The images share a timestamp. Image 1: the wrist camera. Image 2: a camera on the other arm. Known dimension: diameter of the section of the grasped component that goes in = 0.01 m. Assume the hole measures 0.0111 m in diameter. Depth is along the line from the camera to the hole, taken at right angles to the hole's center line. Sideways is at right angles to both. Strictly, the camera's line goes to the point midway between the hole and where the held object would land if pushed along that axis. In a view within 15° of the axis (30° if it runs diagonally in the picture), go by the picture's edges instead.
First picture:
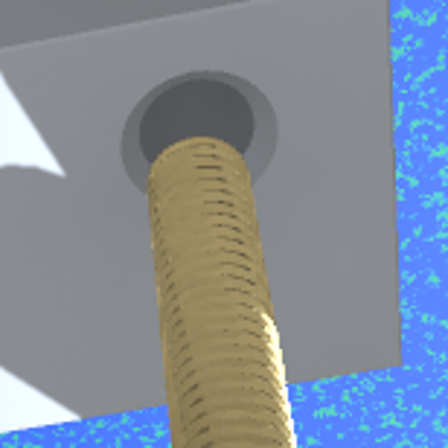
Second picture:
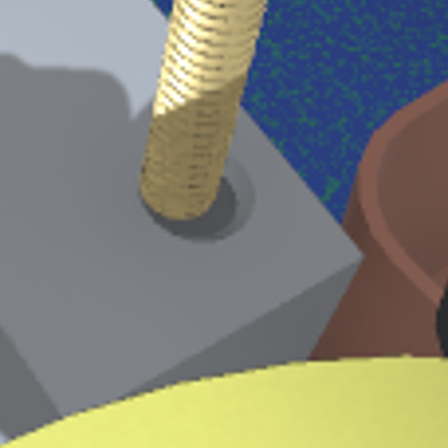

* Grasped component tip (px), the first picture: (197, 178)
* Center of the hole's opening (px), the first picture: (199, 141)
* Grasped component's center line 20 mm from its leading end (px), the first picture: (213, 299)
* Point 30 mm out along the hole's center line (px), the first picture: (247, 325)
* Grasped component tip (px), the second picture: (177, 189)
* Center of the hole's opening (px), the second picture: (197, 190)
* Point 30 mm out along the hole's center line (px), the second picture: (244, 42)
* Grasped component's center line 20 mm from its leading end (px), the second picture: (201, 85)
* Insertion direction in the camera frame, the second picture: [-0.03, 0.51, 0.86]
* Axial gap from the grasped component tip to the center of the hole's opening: 2 mm
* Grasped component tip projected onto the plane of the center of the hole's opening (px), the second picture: (175, 196)
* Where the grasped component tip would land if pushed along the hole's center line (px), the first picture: (195, 169)

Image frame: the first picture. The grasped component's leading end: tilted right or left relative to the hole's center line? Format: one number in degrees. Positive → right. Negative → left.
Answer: 3

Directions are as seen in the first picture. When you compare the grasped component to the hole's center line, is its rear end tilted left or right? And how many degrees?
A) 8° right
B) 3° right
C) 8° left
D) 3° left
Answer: D

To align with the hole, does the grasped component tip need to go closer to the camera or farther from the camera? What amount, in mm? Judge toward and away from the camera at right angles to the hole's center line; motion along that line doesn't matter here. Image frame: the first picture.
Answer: 3 mm closer

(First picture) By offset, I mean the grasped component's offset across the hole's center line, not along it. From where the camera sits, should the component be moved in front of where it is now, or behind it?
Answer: in front
